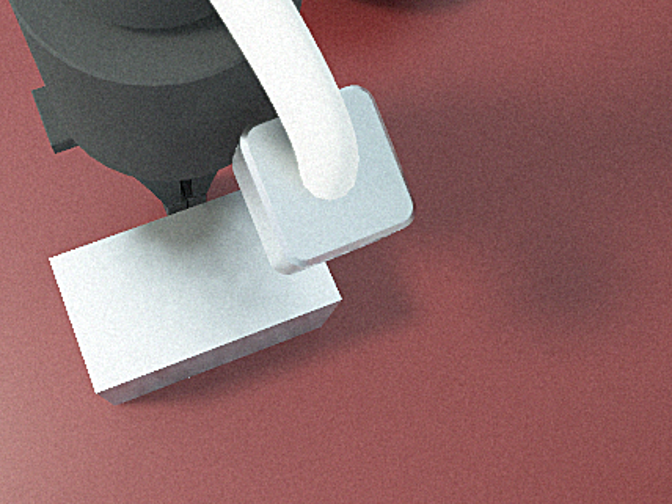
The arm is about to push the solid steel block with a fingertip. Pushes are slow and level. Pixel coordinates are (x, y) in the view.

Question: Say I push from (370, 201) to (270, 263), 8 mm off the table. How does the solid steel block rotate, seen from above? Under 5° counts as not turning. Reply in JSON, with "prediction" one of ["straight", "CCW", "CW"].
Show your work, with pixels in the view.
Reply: In the view, it goes mostly left.
The center of mass is at (195, 295). Projected to the push's height, it's at (196, 305).
The push's line passes through the center of mass.
Pushing left, through the center of mass, slides it with almost no turn.
Answer: {"prediction": "straight"}
